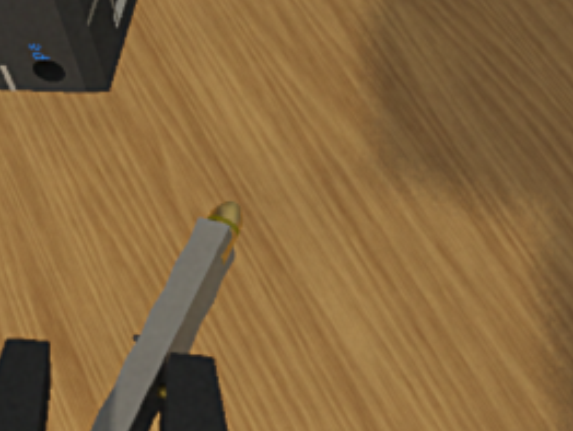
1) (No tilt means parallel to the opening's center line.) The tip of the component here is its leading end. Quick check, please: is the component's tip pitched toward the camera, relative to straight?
Yes
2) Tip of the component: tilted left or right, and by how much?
Right by 12°
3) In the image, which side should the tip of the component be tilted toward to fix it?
Left
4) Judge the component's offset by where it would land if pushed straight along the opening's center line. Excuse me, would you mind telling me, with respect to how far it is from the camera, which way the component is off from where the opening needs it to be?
Too near the camera
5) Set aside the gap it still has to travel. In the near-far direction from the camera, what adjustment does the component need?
Move it farther from the camera.
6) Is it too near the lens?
Yes
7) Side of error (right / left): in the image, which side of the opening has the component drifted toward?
Right
